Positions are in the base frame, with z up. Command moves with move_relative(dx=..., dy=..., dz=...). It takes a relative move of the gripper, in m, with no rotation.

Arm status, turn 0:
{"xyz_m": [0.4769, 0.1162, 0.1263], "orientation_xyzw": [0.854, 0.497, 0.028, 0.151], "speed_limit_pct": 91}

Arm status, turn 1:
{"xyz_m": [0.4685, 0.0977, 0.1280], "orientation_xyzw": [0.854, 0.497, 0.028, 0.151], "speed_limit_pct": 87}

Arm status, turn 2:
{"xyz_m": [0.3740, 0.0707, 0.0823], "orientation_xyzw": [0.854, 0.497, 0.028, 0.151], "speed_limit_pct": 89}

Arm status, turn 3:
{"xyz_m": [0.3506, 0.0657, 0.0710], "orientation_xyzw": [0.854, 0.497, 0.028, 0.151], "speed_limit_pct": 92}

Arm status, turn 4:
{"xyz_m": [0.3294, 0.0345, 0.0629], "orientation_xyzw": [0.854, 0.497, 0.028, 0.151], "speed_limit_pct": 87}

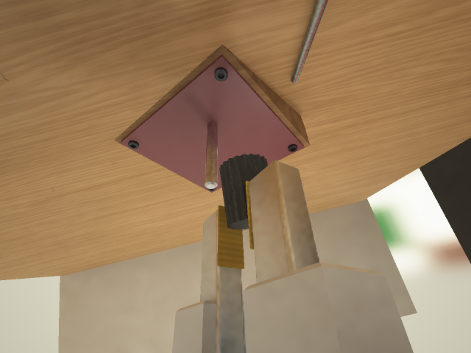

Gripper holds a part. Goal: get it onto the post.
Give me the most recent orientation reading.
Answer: [0.854, 0.497, 0.028, 0.151]
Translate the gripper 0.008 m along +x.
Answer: move_relative(dx=0.0080, dy=0.0000, dz=0.0000)
